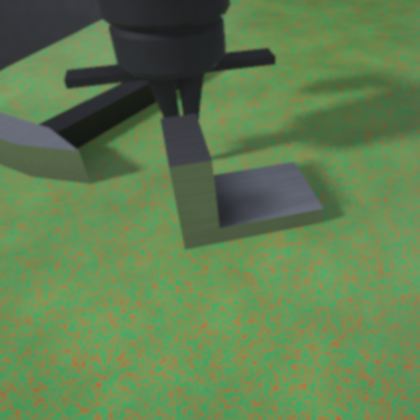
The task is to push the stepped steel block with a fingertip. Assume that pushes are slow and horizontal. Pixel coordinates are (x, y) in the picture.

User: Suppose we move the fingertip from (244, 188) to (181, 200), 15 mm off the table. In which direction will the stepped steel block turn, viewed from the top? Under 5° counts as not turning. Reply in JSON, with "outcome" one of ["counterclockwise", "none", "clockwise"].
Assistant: {"outcome": "none"}
